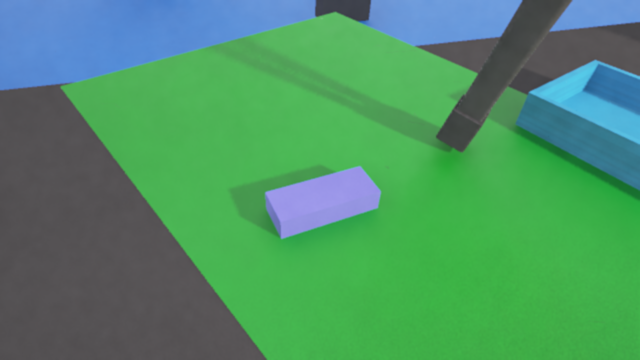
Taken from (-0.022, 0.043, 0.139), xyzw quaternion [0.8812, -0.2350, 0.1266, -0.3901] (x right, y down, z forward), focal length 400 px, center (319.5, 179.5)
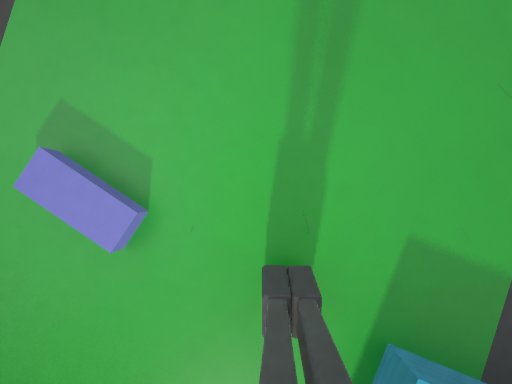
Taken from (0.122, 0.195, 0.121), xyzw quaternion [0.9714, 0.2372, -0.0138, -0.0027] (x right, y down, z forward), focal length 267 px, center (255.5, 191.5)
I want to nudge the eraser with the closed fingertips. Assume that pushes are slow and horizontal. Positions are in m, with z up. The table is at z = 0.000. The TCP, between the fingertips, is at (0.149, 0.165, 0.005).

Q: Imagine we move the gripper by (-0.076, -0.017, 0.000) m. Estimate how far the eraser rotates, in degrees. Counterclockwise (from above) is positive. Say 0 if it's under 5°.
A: -12
